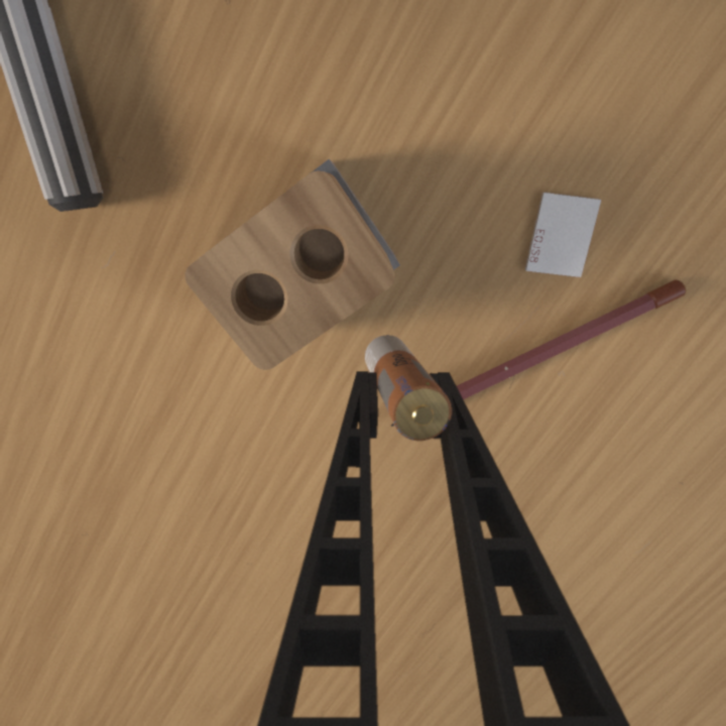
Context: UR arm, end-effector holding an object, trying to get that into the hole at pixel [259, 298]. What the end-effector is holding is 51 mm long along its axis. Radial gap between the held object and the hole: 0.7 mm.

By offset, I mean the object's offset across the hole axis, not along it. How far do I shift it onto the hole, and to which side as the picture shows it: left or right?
43.9 mm to the left
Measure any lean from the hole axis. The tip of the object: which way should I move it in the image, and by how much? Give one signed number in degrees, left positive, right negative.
-6°
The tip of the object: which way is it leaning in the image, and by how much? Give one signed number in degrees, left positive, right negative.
6°
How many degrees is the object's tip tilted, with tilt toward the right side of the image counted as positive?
-6°
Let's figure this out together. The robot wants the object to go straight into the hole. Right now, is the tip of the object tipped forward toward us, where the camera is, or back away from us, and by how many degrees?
Back away from us, 4 degrees.
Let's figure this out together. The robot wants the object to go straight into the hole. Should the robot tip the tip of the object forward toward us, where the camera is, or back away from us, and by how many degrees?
Forward toward us, 4 degrees.
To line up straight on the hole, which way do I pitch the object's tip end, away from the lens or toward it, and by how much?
Toward the lens, 4°
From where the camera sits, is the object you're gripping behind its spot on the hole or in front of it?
Behind
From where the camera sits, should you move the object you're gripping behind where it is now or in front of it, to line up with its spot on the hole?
In front
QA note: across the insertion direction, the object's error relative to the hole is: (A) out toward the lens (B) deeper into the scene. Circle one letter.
B
